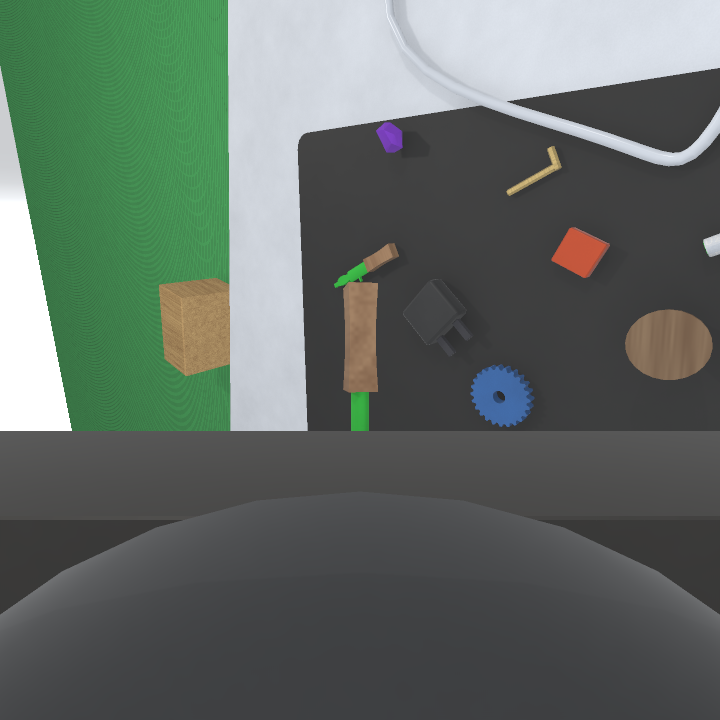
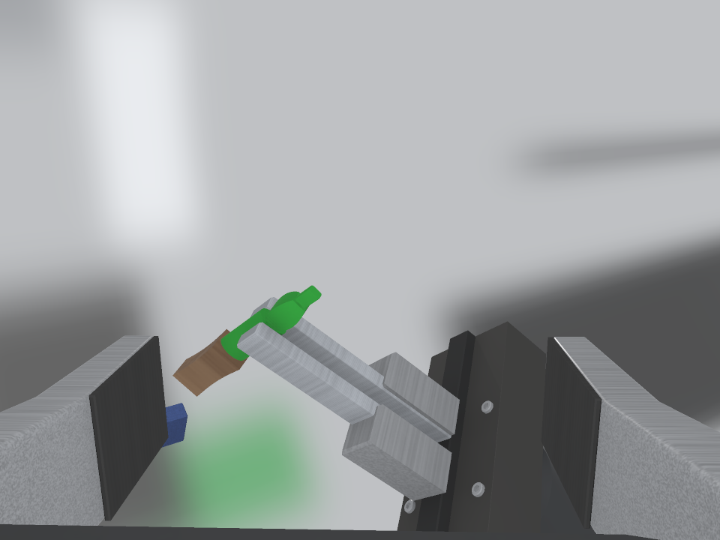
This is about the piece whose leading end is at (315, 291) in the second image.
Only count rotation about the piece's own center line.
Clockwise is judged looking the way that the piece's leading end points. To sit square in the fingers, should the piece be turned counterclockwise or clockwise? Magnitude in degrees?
10° clockwise
